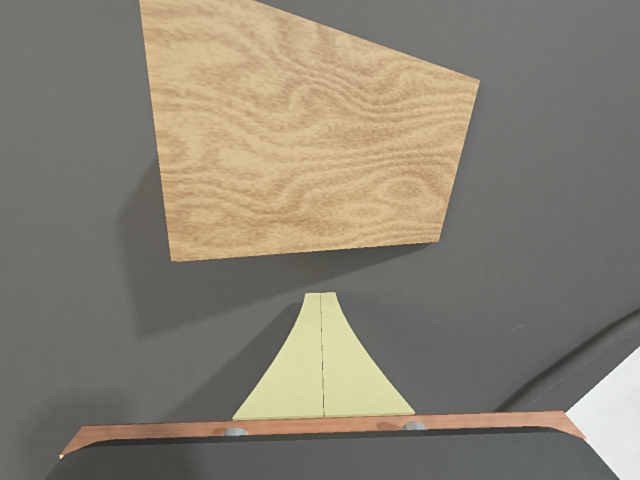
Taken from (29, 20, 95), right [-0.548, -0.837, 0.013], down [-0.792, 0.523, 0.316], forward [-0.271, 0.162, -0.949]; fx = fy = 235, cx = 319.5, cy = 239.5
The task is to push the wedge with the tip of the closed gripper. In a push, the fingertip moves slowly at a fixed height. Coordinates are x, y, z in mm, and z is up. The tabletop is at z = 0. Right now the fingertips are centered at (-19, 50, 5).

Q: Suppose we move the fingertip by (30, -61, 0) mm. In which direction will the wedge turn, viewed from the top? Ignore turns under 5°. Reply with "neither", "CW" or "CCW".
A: CCW

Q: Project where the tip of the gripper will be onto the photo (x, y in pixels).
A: (416, 154)

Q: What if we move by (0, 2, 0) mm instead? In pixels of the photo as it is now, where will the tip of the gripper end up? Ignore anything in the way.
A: (317, 298)

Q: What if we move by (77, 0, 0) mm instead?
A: (198, 135)

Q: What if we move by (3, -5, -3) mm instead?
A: (326, 284)
